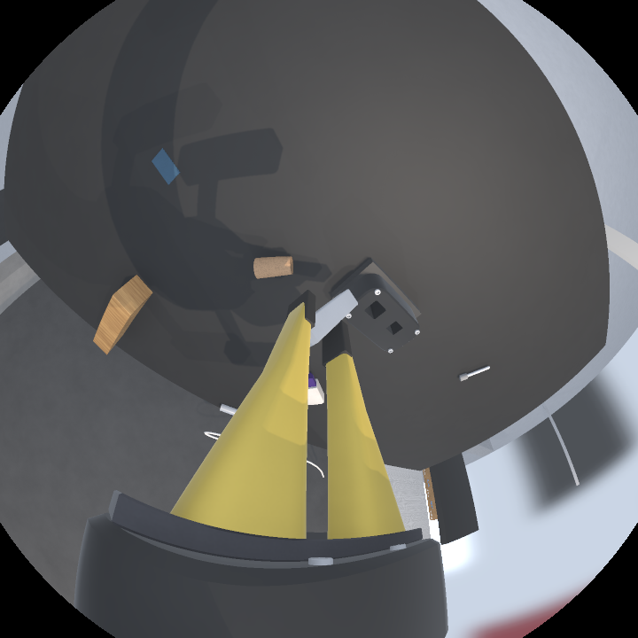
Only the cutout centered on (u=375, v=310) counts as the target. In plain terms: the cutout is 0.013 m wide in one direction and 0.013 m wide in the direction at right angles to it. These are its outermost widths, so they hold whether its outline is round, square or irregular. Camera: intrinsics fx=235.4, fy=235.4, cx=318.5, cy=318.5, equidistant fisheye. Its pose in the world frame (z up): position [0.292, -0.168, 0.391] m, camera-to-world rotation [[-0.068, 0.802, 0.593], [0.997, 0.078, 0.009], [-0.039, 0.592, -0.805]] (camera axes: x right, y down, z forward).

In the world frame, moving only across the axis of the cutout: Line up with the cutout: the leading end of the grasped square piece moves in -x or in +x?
+x
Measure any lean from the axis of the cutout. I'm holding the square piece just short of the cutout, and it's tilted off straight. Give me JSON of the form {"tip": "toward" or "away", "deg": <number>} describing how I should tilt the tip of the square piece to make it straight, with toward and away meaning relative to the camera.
{"tip": "toward", "deg": 15.7}
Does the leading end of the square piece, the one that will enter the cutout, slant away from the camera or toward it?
away
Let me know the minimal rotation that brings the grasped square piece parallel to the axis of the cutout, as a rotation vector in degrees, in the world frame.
[-29, 6, 0]
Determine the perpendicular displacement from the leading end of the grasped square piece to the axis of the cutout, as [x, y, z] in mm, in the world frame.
[13.1, 24.9, 0.0]
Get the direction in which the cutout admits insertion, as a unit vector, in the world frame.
[0.00, 0.00, -1.00]
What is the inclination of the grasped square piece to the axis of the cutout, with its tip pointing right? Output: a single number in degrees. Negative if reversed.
24.8
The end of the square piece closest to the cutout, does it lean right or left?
It leans right.
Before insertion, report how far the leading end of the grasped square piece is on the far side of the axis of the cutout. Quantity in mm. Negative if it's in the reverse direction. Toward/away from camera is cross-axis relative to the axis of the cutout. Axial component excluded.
-20.6
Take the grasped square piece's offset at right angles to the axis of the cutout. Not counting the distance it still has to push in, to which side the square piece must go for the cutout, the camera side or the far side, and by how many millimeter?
To the far side, 20.6 mm.
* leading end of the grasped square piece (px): (346, 300)
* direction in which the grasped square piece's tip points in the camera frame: [0.50, -0.41, 0.76]
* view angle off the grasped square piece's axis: 32.2°
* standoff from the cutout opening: 10.7 mm
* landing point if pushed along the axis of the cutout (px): (345, 292)
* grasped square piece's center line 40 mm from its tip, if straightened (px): (350, 338)
